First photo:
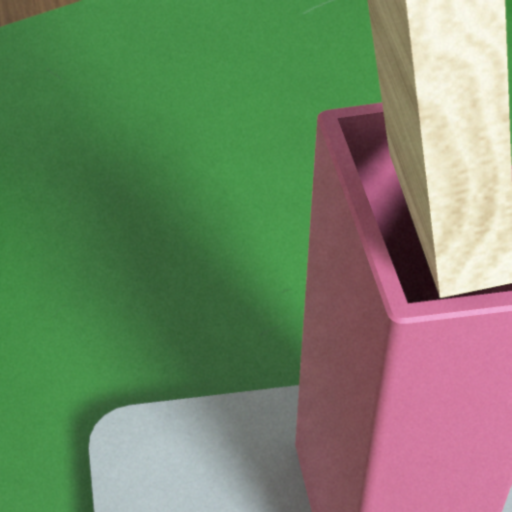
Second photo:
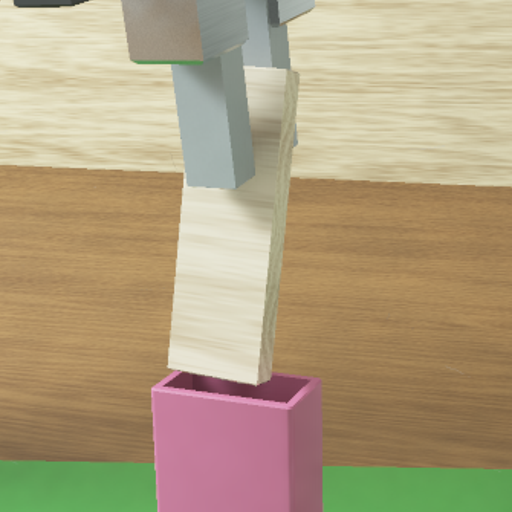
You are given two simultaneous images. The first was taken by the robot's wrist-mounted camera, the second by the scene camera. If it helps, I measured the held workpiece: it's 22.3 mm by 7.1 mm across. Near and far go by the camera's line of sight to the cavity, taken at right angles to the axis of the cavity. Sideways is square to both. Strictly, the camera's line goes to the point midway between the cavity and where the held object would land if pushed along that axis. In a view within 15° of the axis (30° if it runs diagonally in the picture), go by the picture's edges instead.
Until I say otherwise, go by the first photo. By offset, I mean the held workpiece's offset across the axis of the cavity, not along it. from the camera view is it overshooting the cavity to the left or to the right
to the right

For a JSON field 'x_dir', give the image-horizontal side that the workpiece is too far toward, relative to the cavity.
right

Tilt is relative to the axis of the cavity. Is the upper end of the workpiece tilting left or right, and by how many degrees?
Left, 11 degrees

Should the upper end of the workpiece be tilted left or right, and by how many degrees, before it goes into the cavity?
Right, 11 degrees

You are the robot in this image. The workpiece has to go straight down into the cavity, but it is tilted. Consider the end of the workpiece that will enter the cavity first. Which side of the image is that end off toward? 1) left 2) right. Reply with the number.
2

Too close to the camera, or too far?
Too close.

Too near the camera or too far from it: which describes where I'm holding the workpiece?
Too near the camera.

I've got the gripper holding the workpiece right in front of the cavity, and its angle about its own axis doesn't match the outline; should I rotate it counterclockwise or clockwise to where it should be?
Rotate it 3° counterclockwise.

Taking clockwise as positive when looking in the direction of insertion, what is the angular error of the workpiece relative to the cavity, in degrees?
3°

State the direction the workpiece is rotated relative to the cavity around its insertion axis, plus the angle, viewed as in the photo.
clockwise, 3°
